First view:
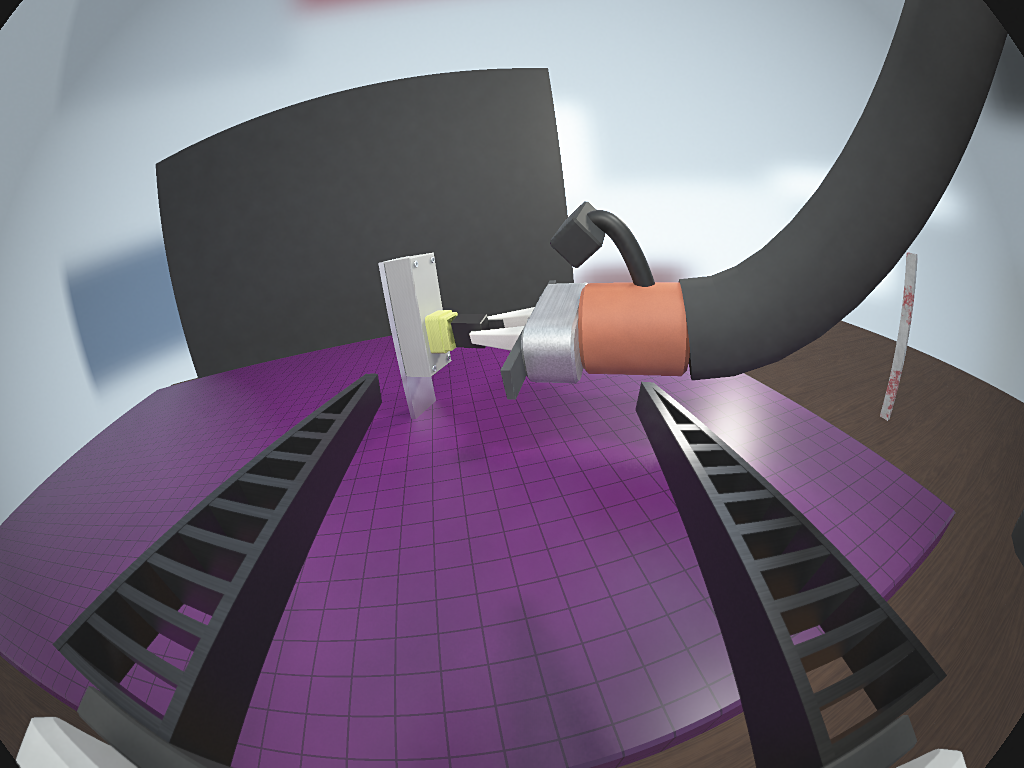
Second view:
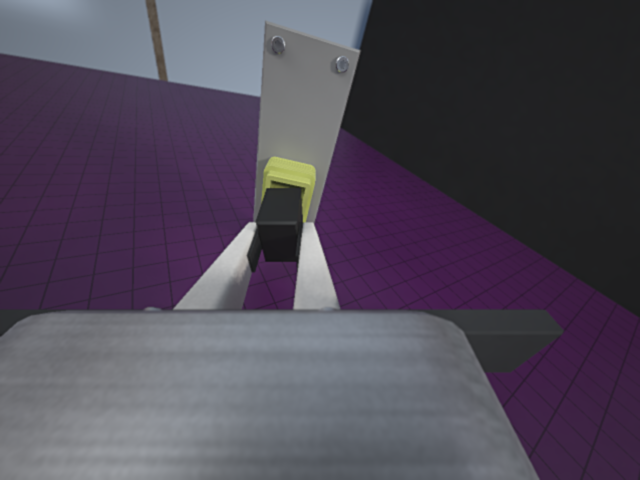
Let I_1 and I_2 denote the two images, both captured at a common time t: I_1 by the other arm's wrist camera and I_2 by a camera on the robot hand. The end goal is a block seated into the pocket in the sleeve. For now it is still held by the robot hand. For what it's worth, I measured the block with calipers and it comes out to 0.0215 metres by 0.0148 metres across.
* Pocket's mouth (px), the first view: (453, 331)
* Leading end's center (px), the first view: (456, 330)
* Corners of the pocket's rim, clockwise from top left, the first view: (447, 319), (456, 314), (460, 341), (451, 347)
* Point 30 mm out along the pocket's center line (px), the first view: (489, 330)
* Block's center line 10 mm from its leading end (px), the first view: (468, 330)
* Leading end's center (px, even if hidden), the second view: (286, 207)
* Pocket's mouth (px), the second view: (285, 205)
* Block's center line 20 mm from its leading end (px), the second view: (281, 236)
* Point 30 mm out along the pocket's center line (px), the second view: (275, 247)
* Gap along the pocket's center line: 1.9 mm
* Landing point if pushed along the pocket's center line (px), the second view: (286, 205)
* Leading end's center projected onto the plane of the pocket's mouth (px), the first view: (454, 330)
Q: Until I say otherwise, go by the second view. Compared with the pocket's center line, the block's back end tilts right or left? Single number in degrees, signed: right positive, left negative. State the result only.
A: 1
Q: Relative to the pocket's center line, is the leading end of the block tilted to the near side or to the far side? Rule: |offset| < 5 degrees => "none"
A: none
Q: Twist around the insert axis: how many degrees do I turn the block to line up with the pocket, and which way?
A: 13°, clockwise
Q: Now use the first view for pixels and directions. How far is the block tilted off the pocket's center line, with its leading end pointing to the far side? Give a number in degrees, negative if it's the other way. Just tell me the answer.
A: -2
